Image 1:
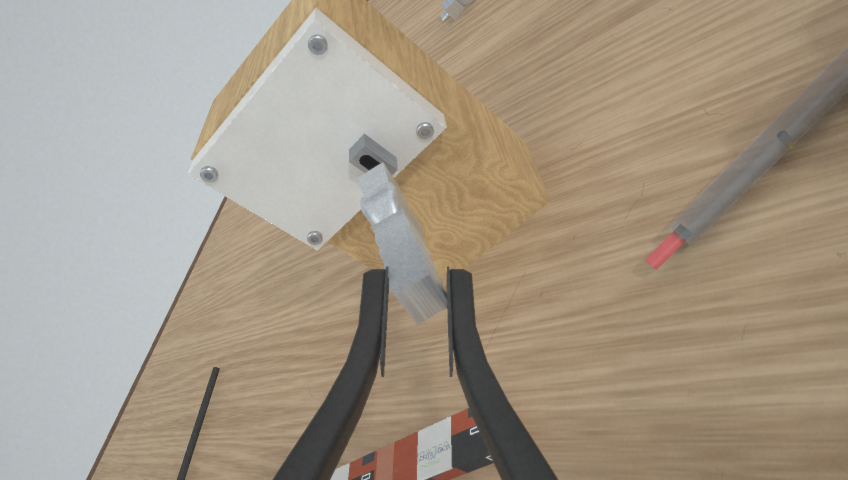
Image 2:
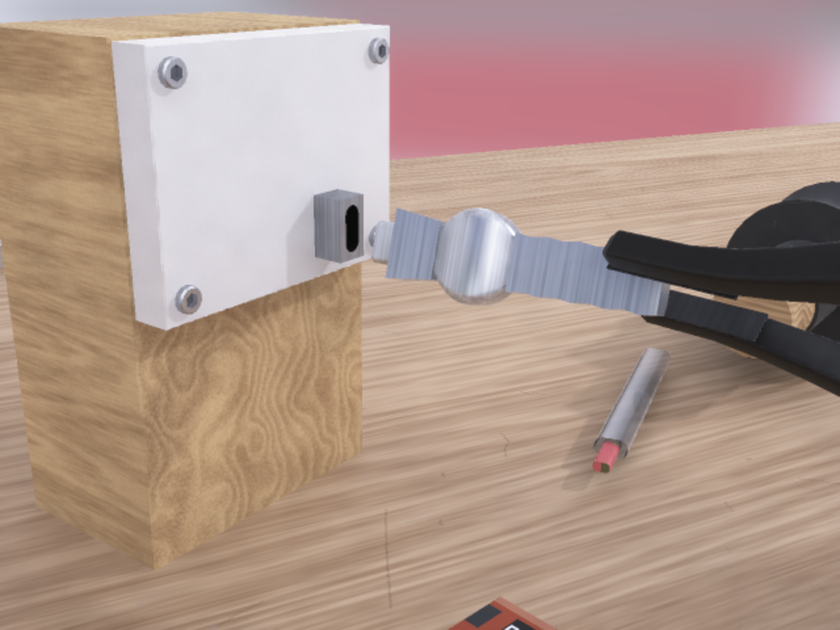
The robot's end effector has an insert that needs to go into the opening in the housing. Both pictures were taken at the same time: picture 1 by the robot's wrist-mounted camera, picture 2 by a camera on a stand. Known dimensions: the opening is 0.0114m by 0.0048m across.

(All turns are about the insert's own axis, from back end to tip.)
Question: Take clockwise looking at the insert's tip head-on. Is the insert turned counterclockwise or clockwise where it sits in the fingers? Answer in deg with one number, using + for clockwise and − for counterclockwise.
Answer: 28
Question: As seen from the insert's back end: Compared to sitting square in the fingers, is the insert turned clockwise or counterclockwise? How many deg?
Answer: 28° counterclockwise
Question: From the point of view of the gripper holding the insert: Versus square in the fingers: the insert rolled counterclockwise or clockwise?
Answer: counterclockwise
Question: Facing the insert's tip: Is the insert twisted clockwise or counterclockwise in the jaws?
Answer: clockwise
